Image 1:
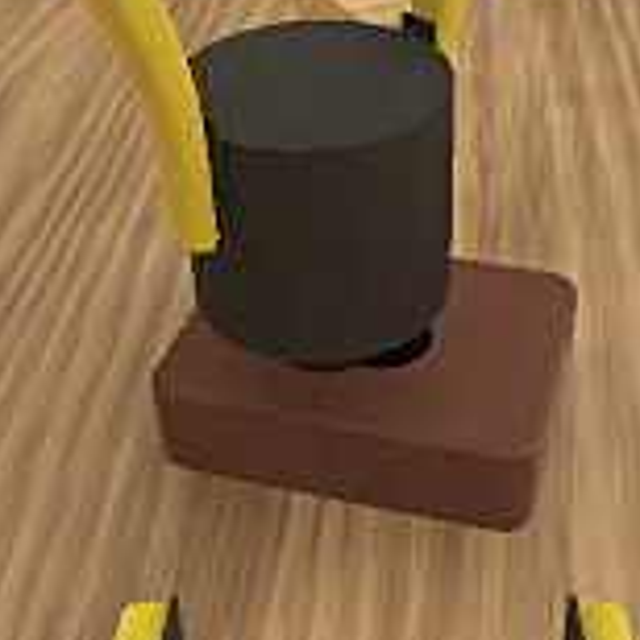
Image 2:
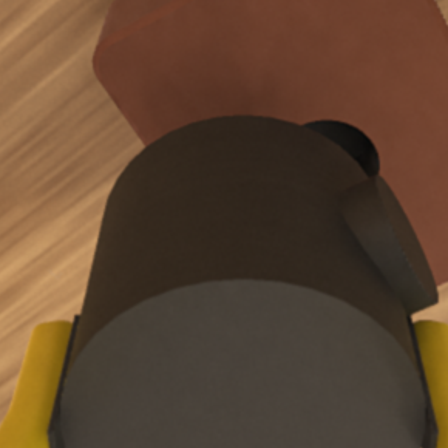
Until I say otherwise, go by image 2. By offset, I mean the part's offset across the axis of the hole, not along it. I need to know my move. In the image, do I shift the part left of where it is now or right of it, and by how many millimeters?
Right of it, 15.7 mm
